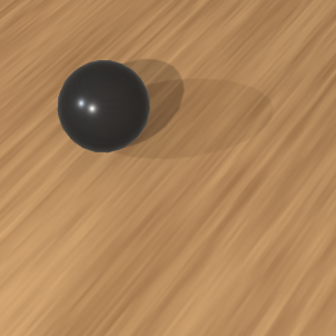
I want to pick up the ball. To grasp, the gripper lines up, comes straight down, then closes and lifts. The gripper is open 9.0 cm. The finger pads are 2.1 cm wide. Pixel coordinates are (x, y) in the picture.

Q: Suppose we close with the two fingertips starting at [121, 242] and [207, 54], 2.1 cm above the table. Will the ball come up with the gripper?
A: No
